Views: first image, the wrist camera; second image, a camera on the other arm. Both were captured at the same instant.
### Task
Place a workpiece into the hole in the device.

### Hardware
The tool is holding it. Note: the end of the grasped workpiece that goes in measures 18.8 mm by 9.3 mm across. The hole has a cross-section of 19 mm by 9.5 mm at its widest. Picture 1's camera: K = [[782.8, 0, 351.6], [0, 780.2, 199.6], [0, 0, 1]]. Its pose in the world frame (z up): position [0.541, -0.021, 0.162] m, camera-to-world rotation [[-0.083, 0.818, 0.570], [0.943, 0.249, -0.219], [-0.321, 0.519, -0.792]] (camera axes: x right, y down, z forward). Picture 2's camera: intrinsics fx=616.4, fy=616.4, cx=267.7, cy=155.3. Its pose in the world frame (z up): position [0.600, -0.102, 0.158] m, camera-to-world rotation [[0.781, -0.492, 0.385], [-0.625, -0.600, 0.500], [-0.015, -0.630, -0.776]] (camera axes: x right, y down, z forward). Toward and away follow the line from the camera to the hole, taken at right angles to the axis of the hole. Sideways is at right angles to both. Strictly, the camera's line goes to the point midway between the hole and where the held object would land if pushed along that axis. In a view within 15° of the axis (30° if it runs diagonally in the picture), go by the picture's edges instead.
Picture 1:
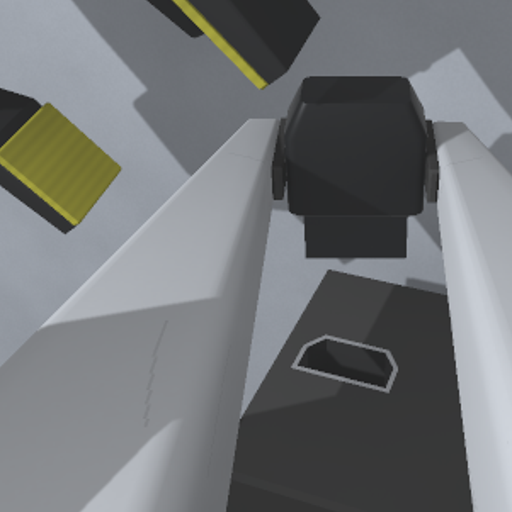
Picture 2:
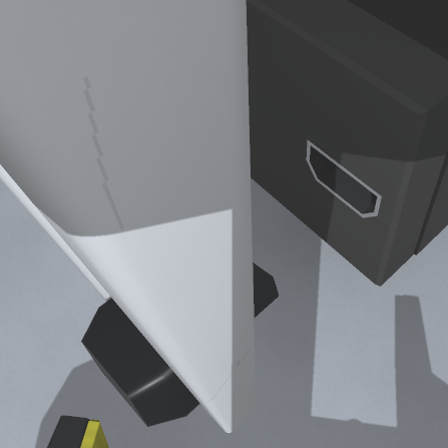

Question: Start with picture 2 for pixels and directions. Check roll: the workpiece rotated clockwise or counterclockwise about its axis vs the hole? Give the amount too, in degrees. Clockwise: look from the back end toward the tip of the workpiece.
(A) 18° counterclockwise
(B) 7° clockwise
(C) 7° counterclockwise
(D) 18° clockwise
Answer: A
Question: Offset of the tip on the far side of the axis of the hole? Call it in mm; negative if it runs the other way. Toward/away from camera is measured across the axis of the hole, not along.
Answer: 3.7
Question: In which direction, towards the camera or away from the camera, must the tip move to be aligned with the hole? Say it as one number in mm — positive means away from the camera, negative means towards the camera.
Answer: -3.7
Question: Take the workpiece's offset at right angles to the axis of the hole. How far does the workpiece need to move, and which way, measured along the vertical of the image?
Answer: 1.5 mm toward the top
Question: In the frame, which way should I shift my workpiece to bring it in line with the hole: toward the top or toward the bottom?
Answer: top
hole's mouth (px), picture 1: (348, 360)
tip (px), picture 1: (356, 244)
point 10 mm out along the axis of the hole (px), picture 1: (348, 324)
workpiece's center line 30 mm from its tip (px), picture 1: (355, 104)
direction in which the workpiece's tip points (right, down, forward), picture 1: [0.00, 0.83, 0.56]
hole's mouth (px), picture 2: (341, 183)
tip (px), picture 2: (247, 269)
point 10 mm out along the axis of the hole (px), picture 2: (308, 209)
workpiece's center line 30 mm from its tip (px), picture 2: (126, 372)
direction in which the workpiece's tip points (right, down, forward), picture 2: [0.72, -0.54, 0.44]
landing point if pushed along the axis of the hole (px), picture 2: (339, 193)
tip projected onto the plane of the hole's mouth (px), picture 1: (354, 348)
